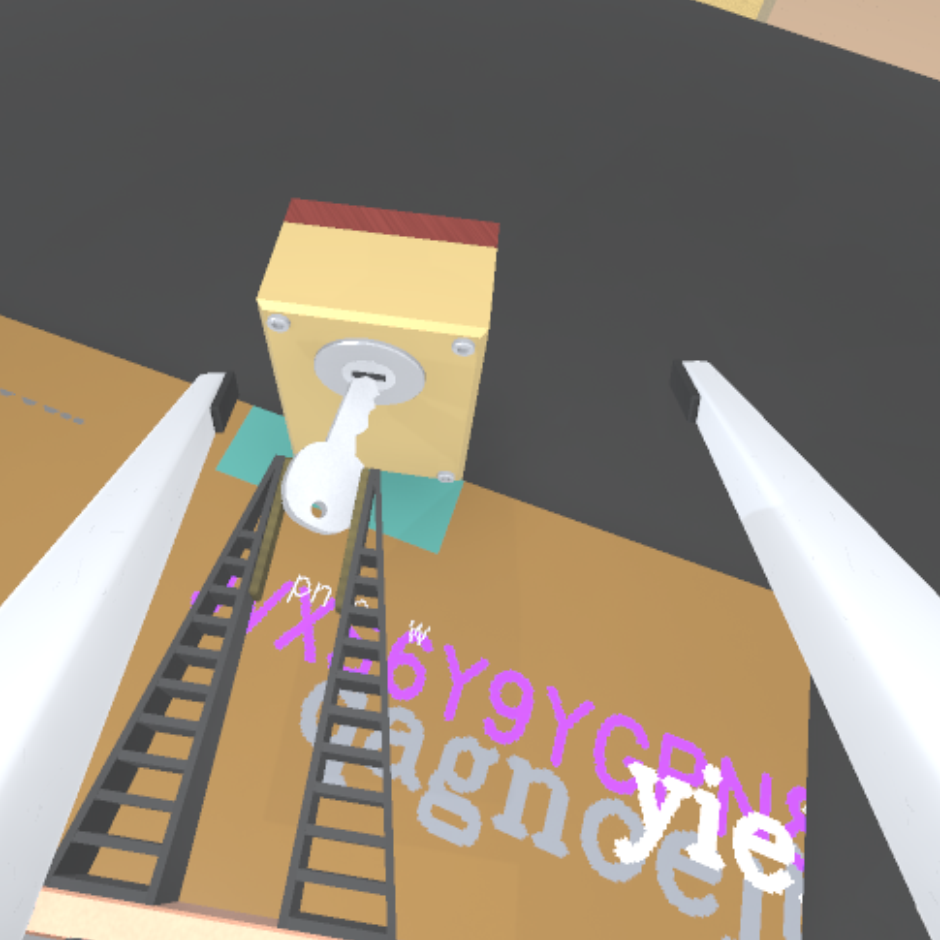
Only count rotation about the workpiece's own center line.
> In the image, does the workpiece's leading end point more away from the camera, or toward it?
away
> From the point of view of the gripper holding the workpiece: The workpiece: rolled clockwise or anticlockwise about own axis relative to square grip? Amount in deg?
28° clockwise
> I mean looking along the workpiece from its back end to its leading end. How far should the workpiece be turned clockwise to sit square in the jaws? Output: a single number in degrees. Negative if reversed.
-28
